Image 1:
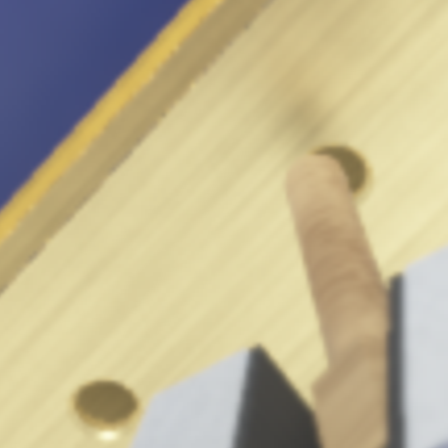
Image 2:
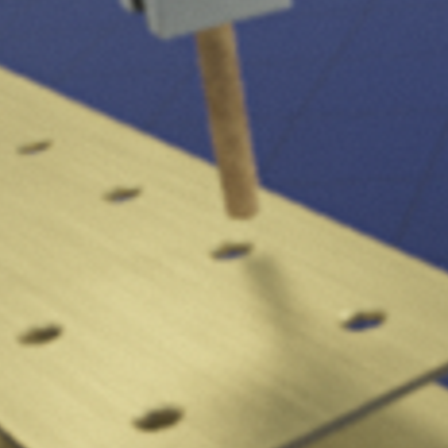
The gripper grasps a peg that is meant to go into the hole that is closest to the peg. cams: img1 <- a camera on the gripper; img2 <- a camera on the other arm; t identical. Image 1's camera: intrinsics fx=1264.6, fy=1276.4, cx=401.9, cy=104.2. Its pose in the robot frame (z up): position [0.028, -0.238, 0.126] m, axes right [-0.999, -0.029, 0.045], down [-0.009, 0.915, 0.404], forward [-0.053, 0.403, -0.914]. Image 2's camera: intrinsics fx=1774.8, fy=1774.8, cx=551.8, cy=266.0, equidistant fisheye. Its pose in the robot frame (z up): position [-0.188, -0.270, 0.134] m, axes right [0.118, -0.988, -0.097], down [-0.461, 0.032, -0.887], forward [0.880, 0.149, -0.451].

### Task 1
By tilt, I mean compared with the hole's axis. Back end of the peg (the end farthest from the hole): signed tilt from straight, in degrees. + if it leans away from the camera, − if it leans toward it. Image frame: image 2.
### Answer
-9°
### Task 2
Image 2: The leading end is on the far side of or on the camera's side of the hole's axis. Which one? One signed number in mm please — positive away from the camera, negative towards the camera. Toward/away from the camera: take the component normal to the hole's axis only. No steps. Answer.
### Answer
0.7
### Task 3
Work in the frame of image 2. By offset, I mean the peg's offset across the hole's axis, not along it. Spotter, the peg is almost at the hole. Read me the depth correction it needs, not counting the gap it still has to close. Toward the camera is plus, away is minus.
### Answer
+0.7 mm
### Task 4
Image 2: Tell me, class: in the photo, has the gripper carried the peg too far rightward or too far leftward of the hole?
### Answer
It has carried it too far rightward.
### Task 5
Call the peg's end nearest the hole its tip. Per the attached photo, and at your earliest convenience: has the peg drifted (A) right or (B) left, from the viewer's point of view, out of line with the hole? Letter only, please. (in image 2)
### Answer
A
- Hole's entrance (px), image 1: x=334, y=179
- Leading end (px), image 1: x=314, y=182
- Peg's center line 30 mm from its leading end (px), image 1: x=374, y=377
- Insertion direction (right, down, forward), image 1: [-0.04, -0.40, 0.91]
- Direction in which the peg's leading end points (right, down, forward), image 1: [-0.19, -0.34, 0.92]
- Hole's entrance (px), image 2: x=230, y=249
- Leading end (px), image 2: x=242, y=211
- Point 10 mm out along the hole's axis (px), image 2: x=218, y=186
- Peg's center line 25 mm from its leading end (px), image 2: x=217, y=56
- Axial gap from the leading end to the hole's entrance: 5.2 mm
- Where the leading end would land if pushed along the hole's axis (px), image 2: x=249, y=243
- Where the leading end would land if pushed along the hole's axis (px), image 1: x=316, y=154
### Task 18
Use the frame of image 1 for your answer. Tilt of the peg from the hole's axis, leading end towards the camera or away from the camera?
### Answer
Away
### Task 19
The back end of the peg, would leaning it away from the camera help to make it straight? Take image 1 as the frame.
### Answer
Yes
